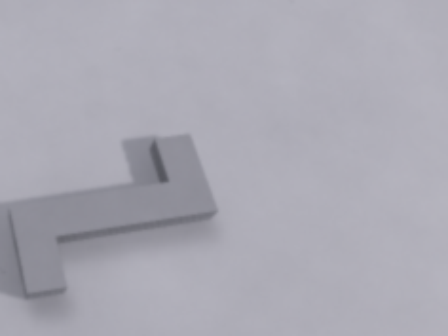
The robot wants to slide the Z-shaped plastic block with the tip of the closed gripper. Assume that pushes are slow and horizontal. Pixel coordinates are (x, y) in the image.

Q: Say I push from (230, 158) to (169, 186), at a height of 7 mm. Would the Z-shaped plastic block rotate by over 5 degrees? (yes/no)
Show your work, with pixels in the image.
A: In the image, it goes mostly left.
The center of mass is at (111, 213).
The push's line passes through the center of mass.
Pushing left, through the center of mass, slides it with almost no turn.
Answer: no
